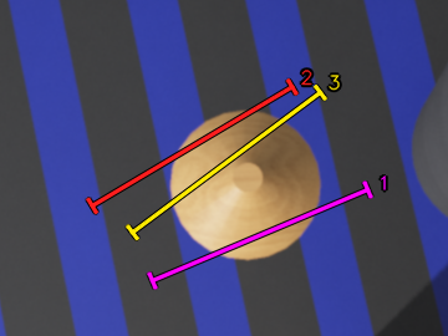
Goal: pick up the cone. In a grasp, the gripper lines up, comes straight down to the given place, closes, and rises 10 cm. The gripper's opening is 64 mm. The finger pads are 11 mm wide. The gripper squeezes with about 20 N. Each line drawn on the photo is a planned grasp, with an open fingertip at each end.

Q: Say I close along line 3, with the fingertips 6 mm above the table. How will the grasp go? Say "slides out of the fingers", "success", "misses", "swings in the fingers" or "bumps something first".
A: slides out of the fingers
